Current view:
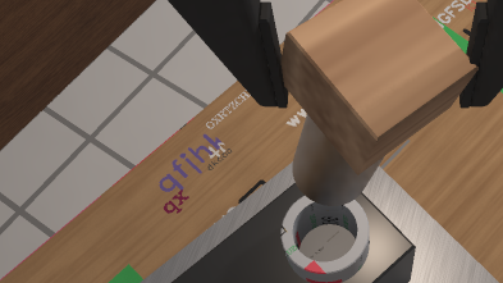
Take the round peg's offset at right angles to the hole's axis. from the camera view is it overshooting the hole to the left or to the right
to the right
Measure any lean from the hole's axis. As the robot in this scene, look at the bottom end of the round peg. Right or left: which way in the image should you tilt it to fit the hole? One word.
right
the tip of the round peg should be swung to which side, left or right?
right
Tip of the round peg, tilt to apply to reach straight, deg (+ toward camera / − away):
7°
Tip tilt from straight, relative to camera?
7° away from the camera.
